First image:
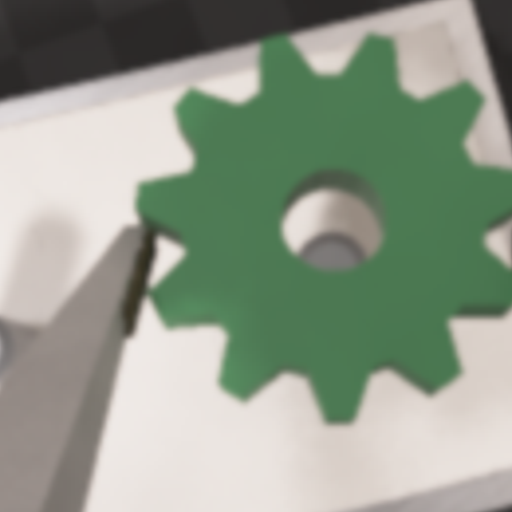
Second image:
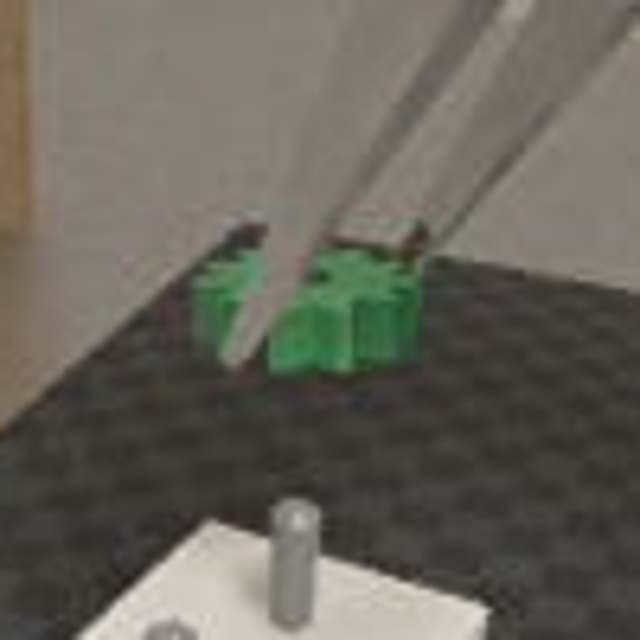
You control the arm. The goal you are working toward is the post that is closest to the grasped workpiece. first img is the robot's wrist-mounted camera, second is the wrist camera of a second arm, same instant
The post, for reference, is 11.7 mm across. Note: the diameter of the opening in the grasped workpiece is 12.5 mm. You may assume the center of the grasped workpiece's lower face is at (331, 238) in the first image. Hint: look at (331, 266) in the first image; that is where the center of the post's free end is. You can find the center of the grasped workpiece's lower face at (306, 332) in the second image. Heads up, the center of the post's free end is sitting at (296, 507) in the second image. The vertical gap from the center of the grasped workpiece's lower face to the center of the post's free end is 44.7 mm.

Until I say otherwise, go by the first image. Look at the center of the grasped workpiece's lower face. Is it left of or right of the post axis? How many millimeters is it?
0 mm
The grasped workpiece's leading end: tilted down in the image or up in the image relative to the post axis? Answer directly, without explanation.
down
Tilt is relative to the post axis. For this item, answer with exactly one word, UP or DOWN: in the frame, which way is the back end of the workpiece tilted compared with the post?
UP
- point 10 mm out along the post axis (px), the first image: (332, 261)
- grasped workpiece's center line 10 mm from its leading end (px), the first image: (333, 223)
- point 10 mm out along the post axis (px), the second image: (299, 470)
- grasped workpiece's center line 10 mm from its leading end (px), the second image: (306, 289)
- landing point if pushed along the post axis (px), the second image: (295, 508)
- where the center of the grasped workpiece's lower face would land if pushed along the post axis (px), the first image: (329, 266)
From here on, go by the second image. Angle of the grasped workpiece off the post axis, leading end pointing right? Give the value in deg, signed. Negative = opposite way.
2
